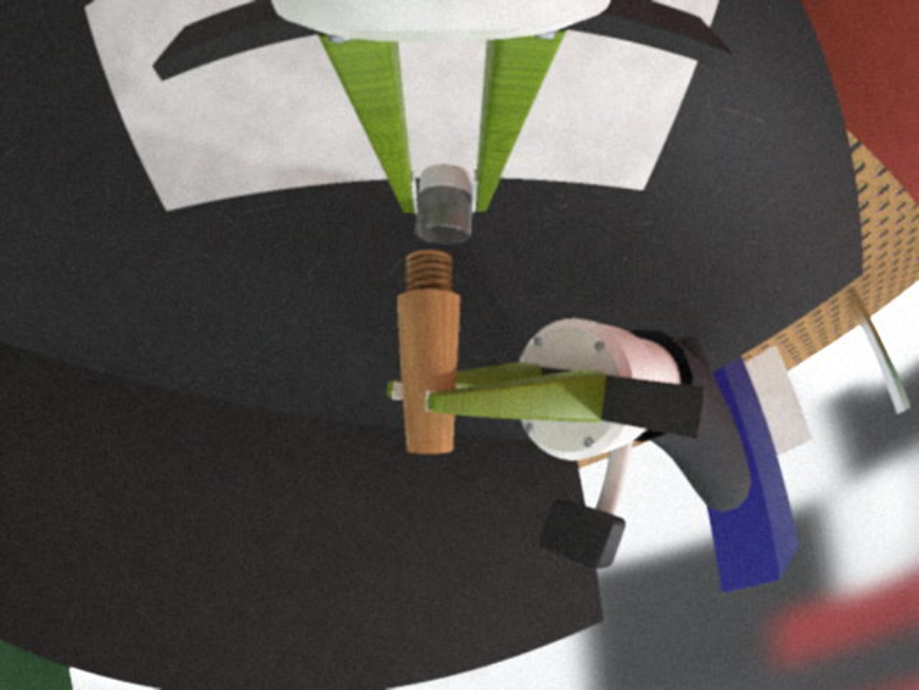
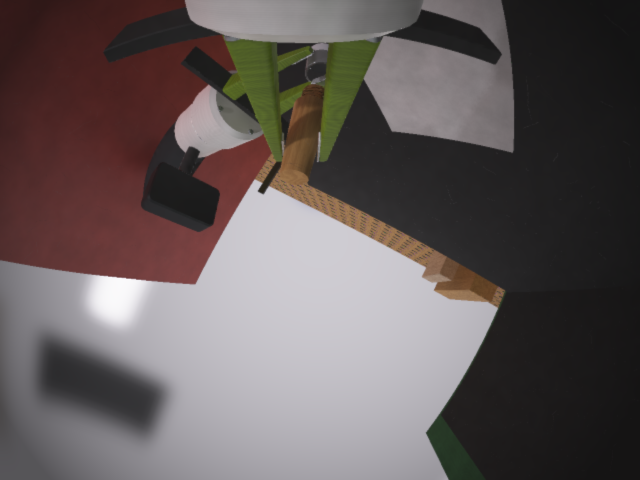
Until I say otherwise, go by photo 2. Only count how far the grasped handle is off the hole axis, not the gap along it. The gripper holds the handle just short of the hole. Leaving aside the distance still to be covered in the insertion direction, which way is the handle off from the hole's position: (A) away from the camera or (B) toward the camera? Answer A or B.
A
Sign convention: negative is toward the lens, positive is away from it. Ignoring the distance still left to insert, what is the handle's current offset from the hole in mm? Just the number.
7
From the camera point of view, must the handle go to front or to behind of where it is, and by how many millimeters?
To front, 7 mm
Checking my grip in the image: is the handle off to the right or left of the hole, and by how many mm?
Left, 2 mm
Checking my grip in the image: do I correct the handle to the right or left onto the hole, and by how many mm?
Right, 2 mm
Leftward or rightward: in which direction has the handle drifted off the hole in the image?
Leftward
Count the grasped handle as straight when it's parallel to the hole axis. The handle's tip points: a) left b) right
b
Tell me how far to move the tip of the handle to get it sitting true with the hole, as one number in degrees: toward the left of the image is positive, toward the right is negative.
6°
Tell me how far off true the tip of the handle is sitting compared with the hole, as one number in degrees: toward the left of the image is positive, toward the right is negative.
-6°
